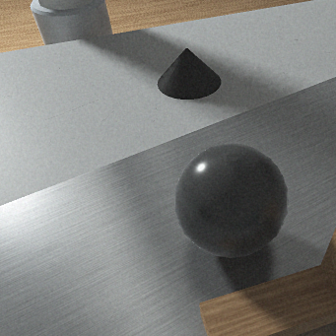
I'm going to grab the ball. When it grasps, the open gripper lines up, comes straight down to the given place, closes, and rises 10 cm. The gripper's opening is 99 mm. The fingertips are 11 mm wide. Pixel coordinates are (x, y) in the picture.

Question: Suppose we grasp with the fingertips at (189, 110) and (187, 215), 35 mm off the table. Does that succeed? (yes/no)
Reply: no
